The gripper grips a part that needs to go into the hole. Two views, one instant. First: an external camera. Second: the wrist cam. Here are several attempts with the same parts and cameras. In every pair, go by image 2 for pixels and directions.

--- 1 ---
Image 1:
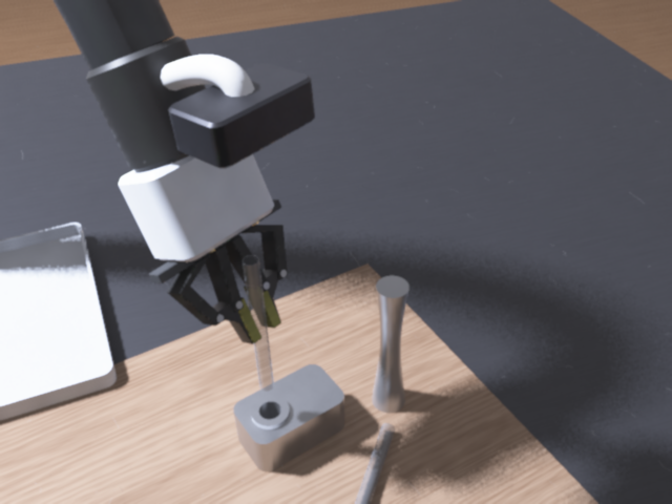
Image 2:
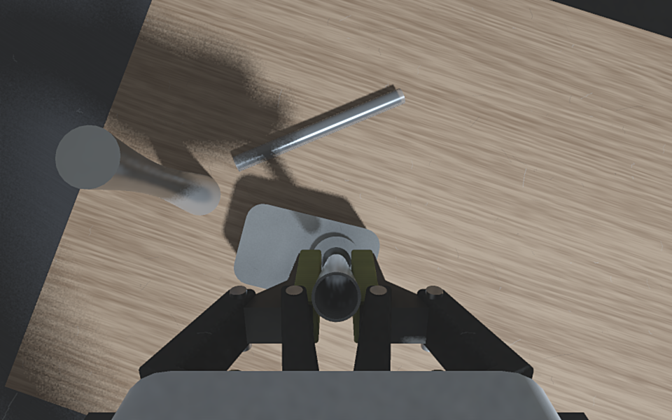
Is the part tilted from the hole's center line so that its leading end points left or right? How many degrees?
0°
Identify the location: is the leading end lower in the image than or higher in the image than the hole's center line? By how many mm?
0.0 mm
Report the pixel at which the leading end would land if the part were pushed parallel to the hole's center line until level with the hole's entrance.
[336, 262]
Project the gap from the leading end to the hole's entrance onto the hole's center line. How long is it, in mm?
26.5 mm

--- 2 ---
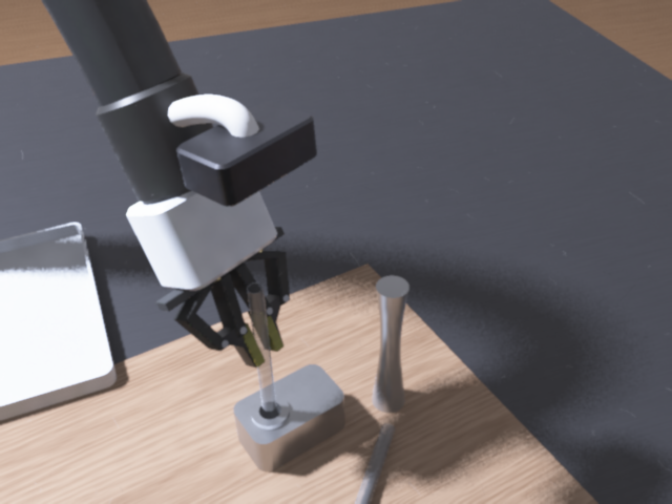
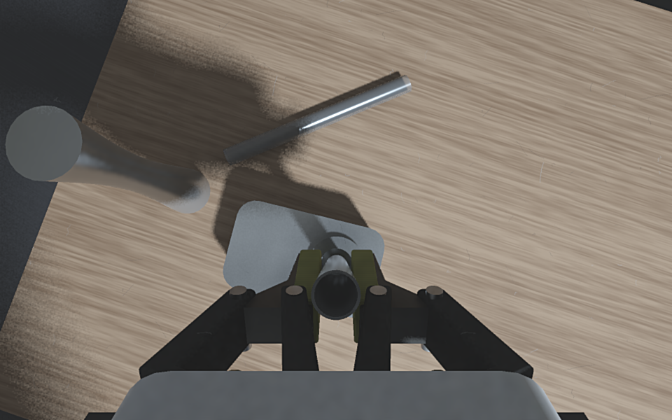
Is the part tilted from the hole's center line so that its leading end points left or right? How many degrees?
0°
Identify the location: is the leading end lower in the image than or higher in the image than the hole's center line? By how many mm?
0.1 mm lower
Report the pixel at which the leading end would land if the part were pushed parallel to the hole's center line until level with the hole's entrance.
[336, 265]
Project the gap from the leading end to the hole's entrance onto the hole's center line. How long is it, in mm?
5.1 mm

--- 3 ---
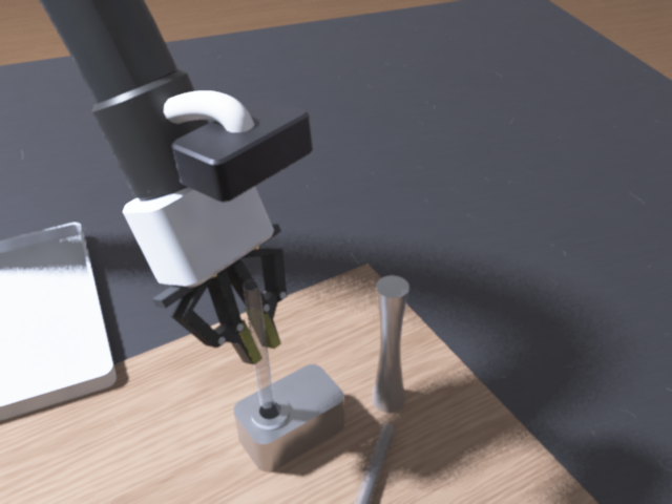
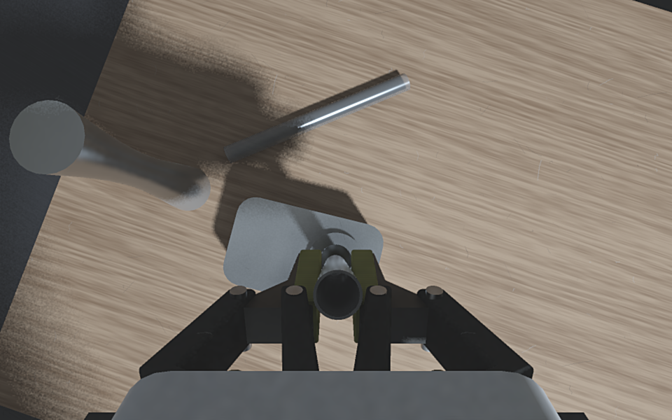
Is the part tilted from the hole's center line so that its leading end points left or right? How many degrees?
0°
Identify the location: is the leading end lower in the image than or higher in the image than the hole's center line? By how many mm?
2.0 mm lower
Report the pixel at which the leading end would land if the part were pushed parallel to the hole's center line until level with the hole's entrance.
[335, 265]
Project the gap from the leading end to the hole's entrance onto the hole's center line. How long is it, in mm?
6.6 mm

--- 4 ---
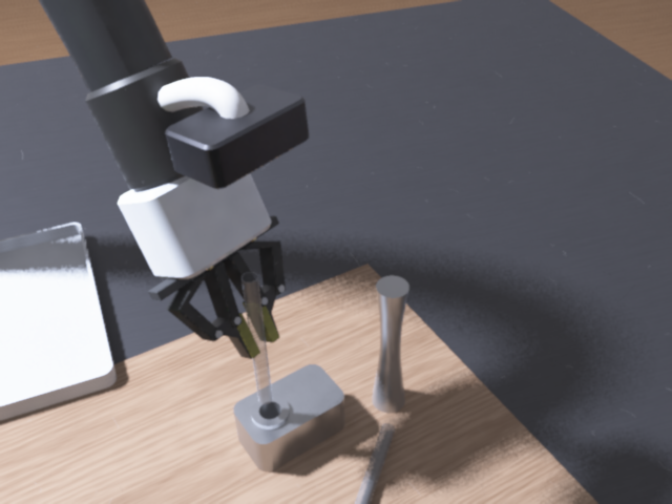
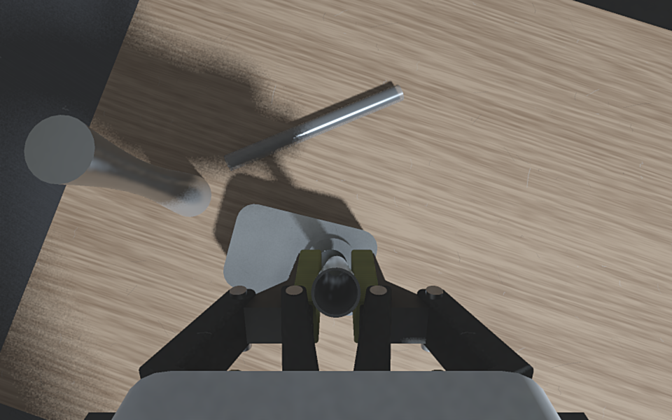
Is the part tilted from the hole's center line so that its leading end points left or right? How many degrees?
0°
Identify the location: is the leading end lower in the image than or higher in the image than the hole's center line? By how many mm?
0.1 mm lower
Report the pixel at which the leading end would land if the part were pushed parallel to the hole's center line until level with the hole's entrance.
[336, 265]
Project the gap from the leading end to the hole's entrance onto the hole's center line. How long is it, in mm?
15.1 mm

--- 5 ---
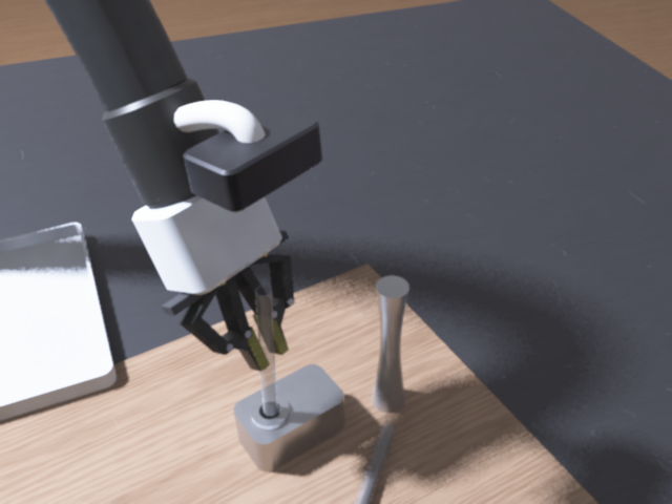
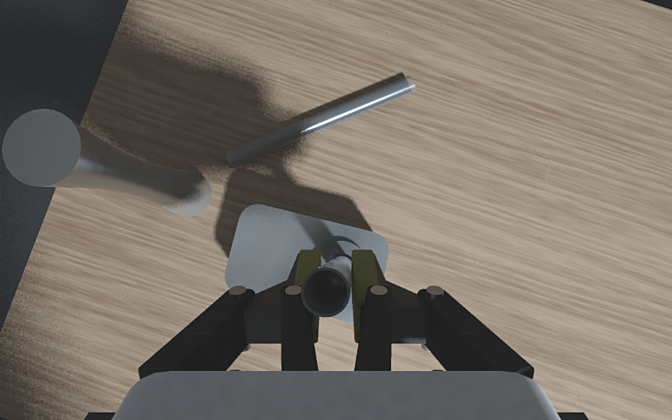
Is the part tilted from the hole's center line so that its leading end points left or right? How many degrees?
2° right
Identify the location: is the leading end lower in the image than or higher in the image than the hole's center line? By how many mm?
1.4 mm higher
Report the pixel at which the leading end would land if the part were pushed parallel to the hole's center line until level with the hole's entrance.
[341, 266]
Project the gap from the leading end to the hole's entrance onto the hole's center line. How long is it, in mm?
1.9 mm

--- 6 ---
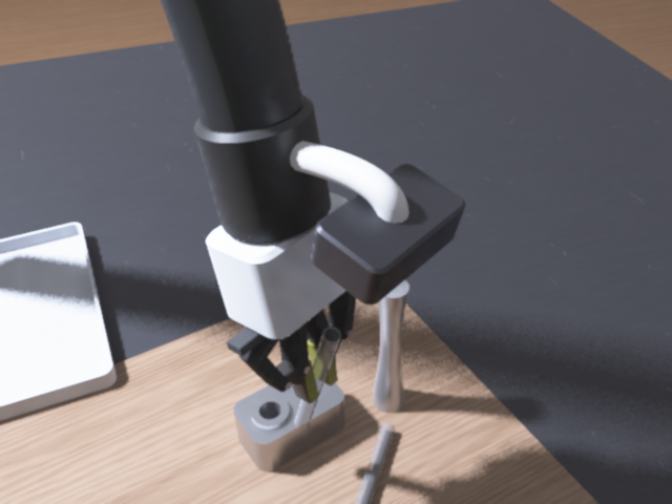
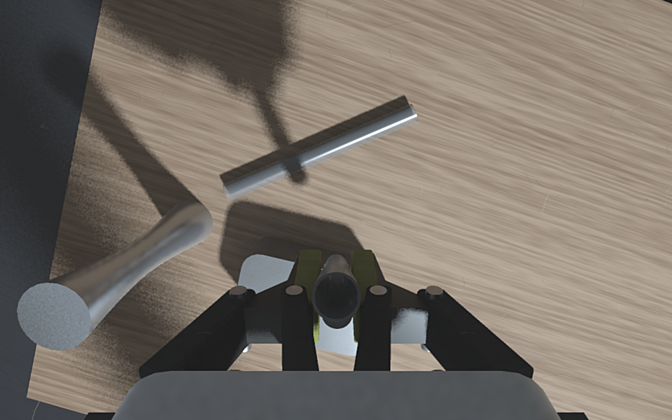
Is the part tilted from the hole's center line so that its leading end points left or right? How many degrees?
0°
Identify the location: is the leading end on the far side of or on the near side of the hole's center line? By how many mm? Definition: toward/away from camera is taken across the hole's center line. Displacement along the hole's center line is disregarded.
31.4 mm to the near side
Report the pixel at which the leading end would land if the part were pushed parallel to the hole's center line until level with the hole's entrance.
[336, 256]
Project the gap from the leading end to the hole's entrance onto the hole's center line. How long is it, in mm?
12.6 mm
